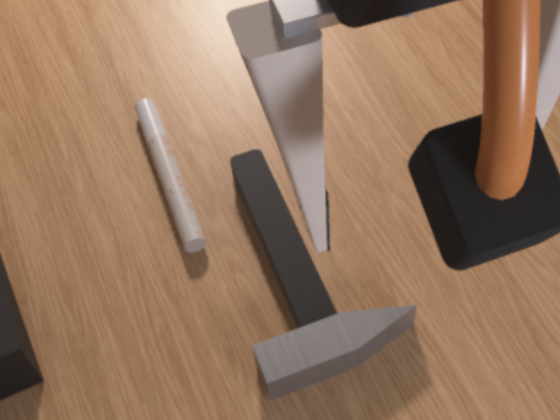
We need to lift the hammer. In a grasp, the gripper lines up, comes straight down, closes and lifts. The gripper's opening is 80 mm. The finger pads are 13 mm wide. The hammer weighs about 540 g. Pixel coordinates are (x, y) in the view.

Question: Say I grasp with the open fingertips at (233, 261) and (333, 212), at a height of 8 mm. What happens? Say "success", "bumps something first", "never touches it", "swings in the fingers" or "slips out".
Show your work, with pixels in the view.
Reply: Way in: clear.
The fingers overlap it by 12 mm from their tips.
Width at the pads: 27 mm
Once gripped, the pads press on it about 10° from head-on.
Weight: about 540 g
Center of mass: (320, 339), 86 mm horizontally from the middle of where it's gripped
That's more twist than the pads can resist.
Answer: swings in the fingers
